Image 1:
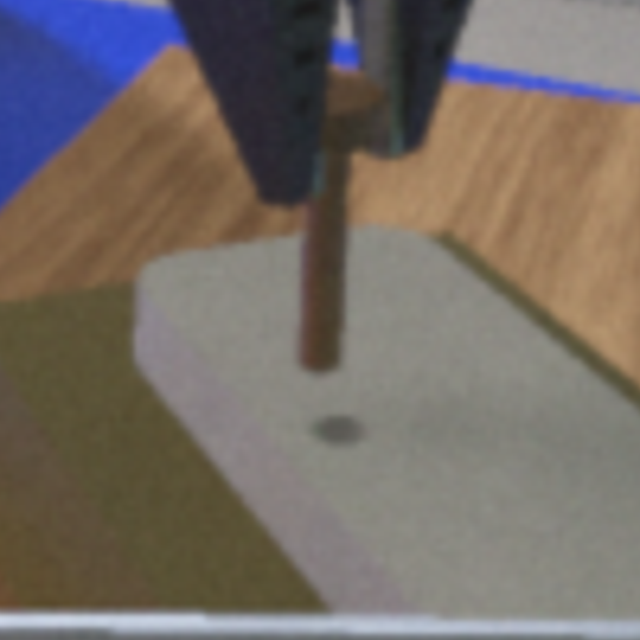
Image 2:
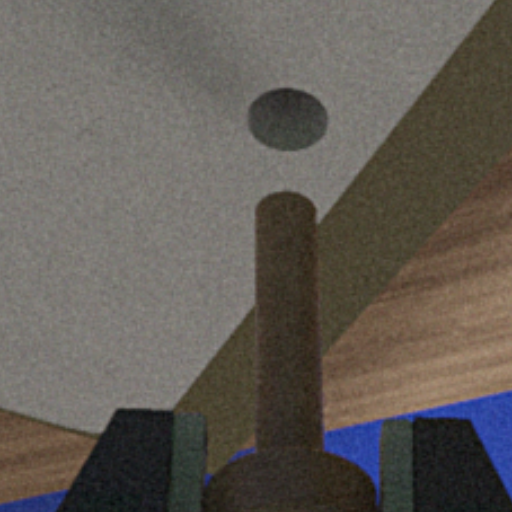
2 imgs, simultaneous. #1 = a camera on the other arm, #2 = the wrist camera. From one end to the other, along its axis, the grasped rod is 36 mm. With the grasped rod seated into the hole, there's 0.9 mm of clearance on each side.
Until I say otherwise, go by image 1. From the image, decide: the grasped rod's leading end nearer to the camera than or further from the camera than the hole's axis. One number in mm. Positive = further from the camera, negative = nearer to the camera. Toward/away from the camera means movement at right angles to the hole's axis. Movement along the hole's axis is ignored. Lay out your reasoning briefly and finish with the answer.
Image 1: tip at (320, 364), hole at (340, 430)
Image 2: tip at (285, 210), hole at (287, 120)
Let g be the gap along the axis, d the offset away from image 1's camera, and s the offset to the right in image 1
s ≈ -3.0 mm
In image 1 it looks 7.6 mm out along the axis: 0.88 g + 0.47 d = 7.6
In image 2 it looks 0.1 mm across the axis (right is positive): -0.8 d - 0.61 s = 0.1
Solving: g = 7.5 mm, d = 2.2 mm
Answer: 2.2
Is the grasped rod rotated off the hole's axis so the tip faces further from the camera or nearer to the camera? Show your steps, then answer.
Tip at (320, 364)
30 mm back along its center line: (329, 136)
If it were straight, that would be at (331, 132)
The difference has a component of 3.7 px nearer to the camera
At about 2.98 px/mm, that's 3.7 / 2.98 = 1.2 mm
Its tail end leans asin(1.2 / 30) = 2° that way, so its tip points further from the camera
Answer: Further
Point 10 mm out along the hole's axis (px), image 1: (344, 354)
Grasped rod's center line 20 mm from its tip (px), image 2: (288, 388)
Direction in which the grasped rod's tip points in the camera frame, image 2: [-0.03, -0.84, 0.54]
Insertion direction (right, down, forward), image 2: [0.01, -0.85, 0.53]
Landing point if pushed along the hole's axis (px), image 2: (287, 150)
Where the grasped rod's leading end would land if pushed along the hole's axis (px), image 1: (317, 421)
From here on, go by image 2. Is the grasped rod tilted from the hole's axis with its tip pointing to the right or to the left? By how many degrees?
2° left
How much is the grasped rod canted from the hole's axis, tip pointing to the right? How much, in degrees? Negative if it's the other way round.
-2
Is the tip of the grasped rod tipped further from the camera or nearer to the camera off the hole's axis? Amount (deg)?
1° further
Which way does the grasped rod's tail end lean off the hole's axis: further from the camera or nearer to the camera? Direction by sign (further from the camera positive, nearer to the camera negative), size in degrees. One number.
-1
